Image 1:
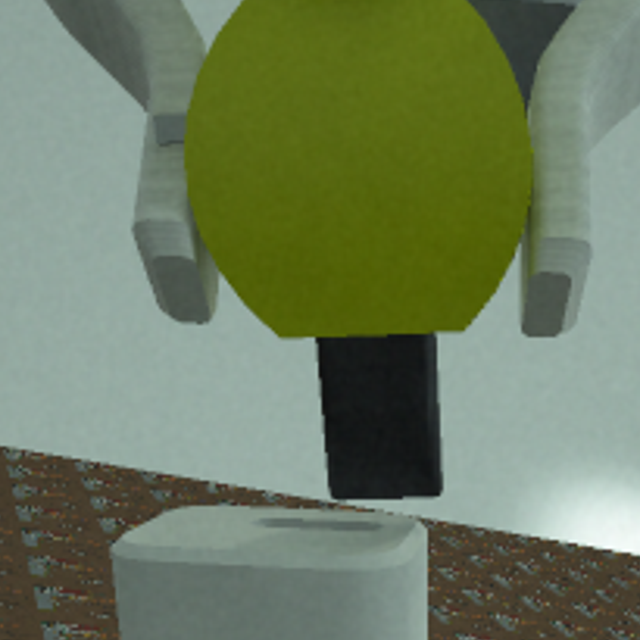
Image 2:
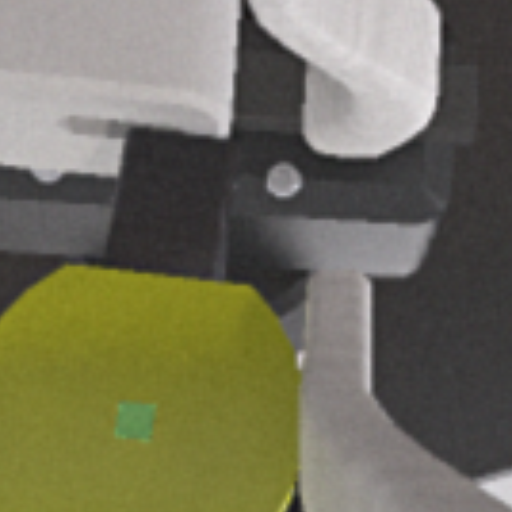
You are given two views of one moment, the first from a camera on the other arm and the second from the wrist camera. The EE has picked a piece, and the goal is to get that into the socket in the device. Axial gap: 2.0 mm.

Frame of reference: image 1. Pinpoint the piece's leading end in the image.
(386, 496)

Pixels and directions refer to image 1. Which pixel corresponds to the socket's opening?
(316, 524)

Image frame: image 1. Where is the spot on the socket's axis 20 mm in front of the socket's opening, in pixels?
(309, 291)

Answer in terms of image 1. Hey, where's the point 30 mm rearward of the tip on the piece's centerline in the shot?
(362, 139)

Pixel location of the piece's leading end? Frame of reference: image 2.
(183, 137)

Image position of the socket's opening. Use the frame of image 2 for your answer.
(123, 130)

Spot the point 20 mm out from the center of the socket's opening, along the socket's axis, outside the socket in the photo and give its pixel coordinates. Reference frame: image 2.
(102, 330)

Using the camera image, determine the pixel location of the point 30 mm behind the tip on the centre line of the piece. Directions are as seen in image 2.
(135, 457)

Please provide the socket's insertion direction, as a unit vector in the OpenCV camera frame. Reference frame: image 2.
[0.04, -0.94, 0.34]

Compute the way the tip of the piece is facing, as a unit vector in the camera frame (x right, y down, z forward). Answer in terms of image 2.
[0.09, -0.94, 0.34]

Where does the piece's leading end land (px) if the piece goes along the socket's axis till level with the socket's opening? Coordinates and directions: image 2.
(185, 117)

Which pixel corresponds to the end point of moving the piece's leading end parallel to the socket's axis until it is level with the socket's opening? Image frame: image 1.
(386, 518)

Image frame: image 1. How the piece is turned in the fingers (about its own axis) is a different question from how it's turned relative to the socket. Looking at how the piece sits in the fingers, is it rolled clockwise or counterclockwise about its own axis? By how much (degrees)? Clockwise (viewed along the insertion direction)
Clockwise, 5°

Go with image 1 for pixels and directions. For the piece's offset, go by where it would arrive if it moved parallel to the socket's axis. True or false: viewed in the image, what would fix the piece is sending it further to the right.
False

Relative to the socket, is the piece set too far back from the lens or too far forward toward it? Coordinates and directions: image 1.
Too far back from the lens, 3 mm.

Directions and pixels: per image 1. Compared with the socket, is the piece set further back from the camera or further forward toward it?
Further back

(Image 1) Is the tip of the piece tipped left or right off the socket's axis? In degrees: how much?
Right, 3°

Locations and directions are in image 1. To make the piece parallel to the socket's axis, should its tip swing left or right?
Left

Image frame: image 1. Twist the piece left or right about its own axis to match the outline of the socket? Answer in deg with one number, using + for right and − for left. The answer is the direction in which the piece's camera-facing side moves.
-4
